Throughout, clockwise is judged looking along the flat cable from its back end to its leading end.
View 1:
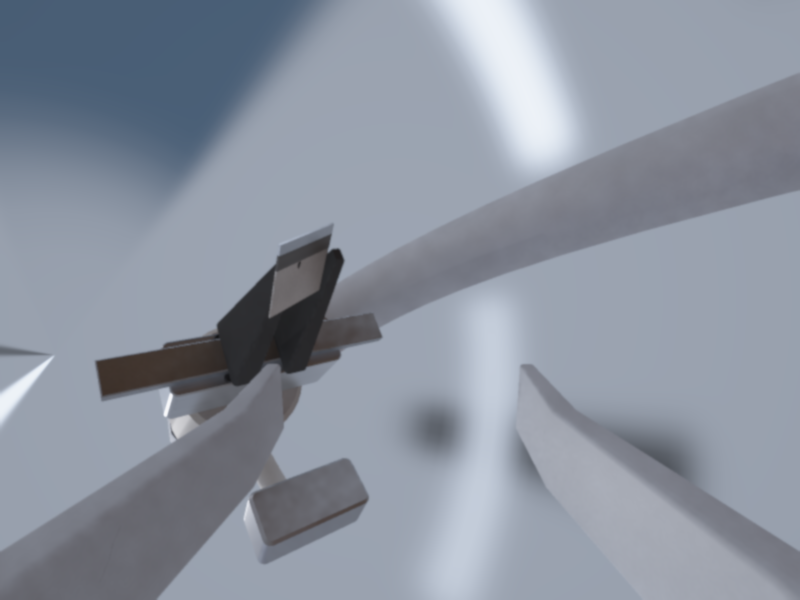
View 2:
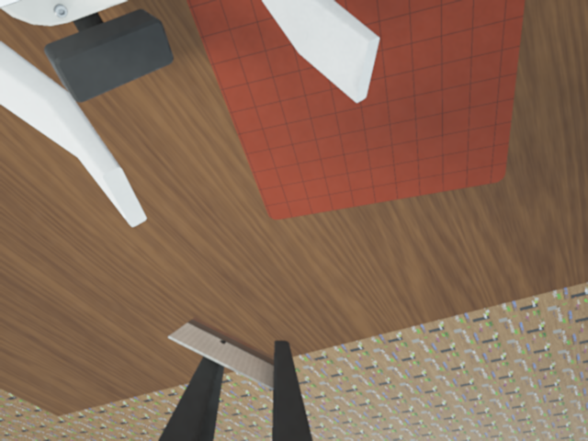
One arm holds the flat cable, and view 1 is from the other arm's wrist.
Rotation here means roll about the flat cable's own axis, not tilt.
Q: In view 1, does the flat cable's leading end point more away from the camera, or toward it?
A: toward

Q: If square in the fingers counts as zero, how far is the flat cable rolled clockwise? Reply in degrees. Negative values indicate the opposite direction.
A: 26
